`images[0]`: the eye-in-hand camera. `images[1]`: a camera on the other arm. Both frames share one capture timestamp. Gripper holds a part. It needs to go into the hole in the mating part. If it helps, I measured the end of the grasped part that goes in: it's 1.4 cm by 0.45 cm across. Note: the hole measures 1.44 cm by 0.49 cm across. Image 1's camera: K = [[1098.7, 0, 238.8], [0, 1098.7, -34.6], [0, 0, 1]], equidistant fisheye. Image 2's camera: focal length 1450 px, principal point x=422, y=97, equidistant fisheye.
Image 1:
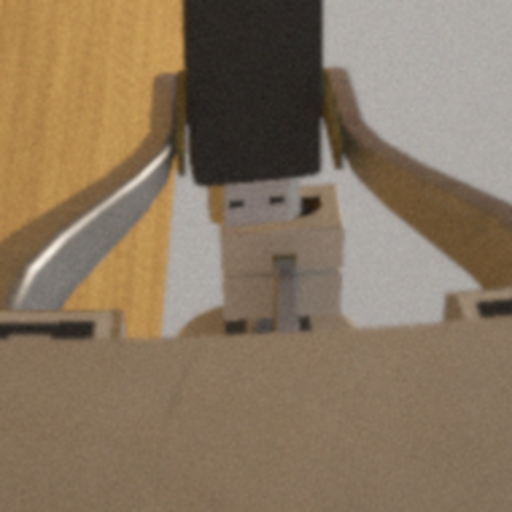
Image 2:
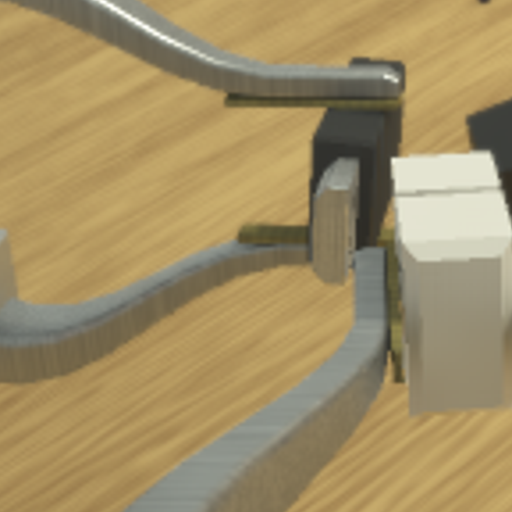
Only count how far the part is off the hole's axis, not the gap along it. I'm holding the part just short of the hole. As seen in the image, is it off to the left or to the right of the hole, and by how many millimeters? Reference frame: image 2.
To the left, 14 mm
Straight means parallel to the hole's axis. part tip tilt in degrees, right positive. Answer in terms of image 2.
-11
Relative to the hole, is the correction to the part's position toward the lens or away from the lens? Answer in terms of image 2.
Toward the lens
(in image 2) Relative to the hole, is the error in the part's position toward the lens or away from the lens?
Away from the lens
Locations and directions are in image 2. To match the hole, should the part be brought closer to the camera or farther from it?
Closer
